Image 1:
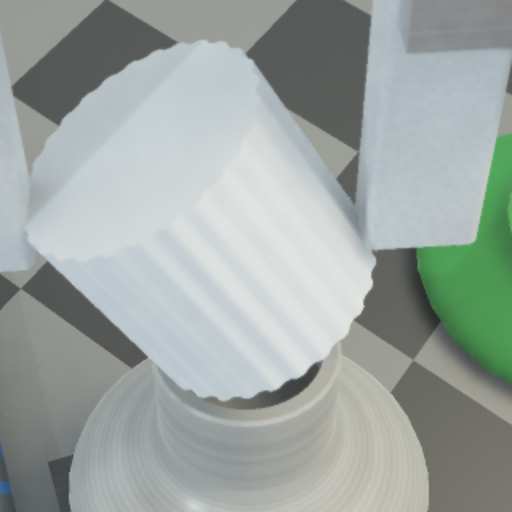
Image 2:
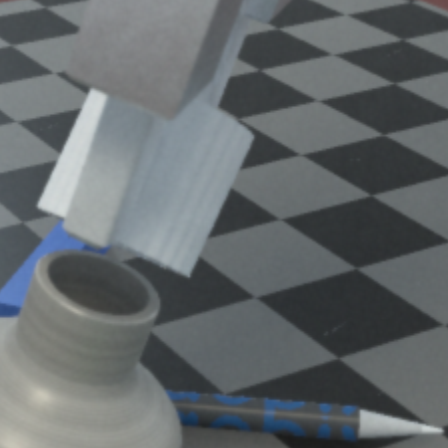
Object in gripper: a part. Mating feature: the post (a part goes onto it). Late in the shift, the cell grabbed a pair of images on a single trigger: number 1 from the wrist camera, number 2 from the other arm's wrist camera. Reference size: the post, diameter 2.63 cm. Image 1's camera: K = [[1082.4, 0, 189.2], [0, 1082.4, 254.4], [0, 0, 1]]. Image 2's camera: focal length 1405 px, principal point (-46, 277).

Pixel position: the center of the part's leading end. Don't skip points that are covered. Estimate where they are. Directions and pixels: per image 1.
(260, 291)

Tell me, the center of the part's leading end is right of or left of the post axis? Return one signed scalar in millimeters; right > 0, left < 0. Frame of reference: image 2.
0

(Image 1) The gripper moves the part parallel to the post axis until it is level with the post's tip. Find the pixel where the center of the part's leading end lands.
(260, 345)

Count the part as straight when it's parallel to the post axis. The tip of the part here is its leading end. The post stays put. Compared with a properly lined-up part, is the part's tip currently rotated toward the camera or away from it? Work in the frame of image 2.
The tip is rotated 29° toward the camera.

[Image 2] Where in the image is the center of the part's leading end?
(112, 241)

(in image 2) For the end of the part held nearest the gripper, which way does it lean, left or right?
right

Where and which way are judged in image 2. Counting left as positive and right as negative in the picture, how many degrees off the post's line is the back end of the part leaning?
-5°

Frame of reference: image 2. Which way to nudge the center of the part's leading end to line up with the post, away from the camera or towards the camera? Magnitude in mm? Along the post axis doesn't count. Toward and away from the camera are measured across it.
Away, 2 mm

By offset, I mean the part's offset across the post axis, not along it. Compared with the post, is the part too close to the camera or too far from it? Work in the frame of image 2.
Too close

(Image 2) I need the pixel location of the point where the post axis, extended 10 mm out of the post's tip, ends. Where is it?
(113, 242)

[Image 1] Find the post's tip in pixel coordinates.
(245, 346)

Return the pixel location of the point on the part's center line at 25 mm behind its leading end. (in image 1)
(157, 171)

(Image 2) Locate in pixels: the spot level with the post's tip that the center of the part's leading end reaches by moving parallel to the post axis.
(95, 288)

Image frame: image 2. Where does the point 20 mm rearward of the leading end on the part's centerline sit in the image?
(155, 148)

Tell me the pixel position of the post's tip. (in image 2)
(98, 284)

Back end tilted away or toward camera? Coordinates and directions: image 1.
toward

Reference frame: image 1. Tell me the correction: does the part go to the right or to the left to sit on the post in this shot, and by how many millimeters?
To the left, 2 millimeters

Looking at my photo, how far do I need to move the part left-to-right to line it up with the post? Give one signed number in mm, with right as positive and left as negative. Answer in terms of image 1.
-2 mm
